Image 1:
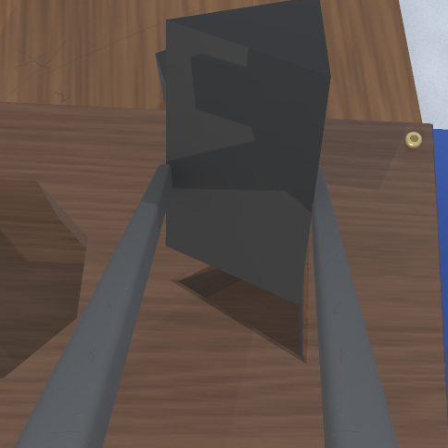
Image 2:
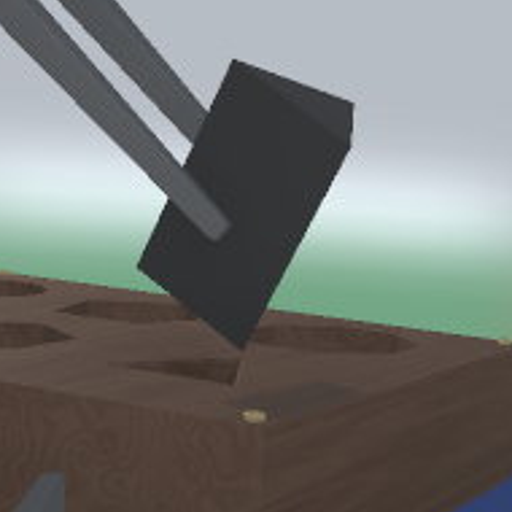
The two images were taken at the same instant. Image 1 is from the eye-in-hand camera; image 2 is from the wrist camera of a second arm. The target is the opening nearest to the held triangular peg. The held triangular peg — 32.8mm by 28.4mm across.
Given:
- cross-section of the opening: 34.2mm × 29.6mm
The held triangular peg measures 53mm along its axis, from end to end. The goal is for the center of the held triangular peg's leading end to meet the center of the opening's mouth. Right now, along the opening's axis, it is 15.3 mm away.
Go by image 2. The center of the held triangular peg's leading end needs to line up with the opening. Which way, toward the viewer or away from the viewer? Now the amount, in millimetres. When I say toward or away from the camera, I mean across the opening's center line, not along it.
toward, 0.4 mm
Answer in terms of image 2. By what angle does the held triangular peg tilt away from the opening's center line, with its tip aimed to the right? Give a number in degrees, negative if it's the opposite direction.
-23
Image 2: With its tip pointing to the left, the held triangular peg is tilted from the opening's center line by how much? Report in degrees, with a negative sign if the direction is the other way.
+23
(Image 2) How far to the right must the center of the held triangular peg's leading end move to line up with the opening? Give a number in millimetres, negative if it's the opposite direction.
-3.6
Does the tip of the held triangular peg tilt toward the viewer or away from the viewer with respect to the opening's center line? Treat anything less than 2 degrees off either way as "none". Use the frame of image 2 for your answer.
away
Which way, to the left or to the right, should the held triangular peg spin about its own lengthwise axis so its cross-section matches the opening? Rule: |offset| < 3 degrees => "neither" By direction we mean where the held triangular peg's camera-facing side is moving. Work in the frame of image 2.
neither
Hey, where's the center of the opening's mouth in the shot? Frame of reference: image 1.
[262, 283]
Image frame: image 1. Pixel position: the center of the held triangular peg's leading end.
[253, 249]
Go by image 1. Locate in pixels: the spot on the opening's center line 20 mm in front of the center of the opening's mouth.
[263, 254]
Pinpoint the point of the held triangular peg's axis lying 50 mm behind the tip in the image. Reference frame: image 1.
[271, 43]
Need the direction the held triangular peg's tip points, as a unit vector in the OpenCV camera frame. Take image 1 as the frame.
[-0.12, 0.80, 0.59]
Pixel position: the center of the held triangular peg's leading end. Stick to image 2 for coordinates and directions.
[211, 303]
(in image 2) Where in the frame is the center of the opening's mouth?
[195, 368]
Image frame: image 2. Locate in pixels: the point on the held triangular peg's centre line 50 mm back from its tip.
[307, 114]
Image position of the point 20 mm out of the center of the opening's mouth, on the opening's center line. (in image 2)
[196, 282]
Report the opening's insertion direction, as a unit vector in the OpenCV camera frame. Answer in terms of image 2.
[-0.07, 0.96, 0.28]
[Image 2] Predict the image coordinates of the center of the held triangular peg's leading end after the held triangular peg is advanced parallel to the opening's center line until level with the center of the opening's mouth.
[210, 368]
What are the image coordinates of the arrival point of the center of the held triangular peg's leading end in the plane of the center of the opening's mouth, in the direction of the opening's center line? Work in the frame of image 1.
[253, 271]
